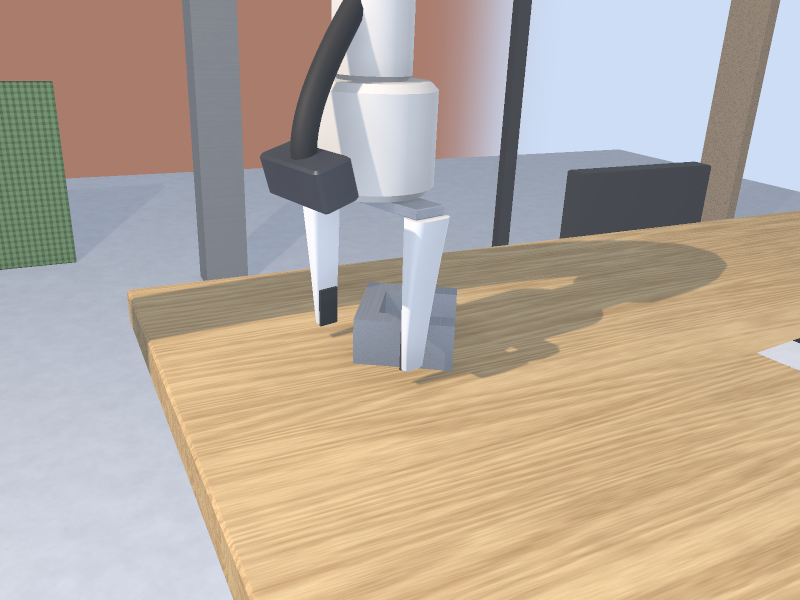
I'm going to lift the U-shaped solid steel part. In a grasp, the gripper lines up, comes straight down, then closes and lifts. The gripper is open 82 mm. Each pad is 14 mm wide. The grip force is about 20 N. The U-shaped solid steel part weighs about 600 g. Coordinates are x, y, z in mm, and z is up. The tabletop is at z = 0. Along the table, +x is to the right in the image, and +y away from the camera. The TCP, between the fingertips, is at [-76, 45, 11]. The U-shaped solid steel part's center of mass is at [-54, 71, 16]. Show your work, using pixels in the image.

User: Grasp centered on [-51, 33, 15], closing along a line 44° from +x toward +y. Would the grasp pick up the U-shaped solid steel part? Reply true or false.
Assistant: Open fingertips: [355, 365] and [448, 331]
Their height above the table: 15 mm
Way in: clear.
The fingers overlap it by 16 mm from their tips.
Width at the pads: 25 mm
Once gripped, the pads press on it head-on.
Weight: about 600 g
Center of mass: [398, 323], 32 mm horizontally from the middle of where it's gripped
The pads can hold that.
Answer: true
